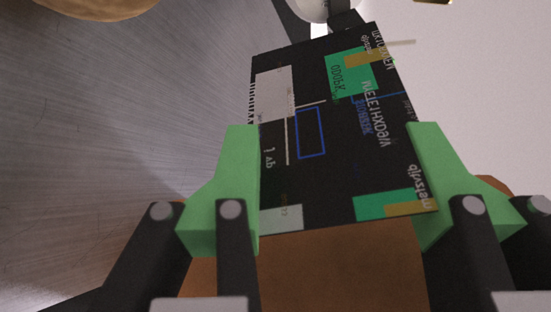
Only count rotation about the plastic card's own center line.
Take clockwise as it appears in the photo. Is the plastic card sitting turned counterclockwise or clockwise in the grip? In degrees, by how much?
17 deg counterclockwise
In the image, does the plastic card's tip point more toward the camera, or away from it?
Away
